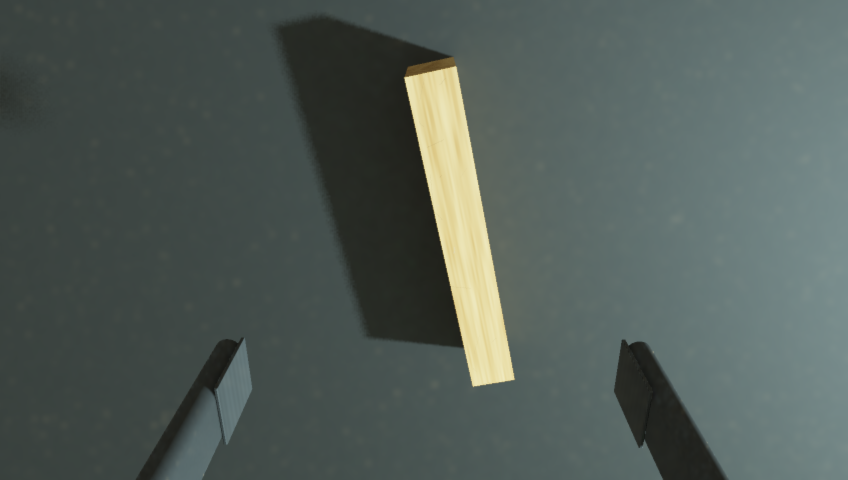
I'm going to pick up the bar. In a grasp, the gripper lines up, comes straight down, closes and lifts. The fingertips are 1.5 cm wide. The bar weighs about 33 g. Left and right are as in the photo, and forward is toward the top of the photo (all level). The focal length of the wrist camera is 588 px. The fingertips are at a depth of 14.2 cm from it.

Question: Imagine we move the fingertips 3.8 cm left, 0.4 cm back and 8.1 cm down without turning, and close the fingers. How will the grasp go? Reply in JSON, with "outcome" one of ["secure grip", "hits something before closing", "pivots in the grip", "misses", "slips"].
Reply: {"outcome": "hits something before closing"}

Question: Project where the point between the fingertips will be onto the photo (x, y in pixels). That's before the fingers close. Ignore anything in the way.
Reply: (330, 243)

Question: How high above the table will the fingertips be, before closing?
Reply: 2.0 cm
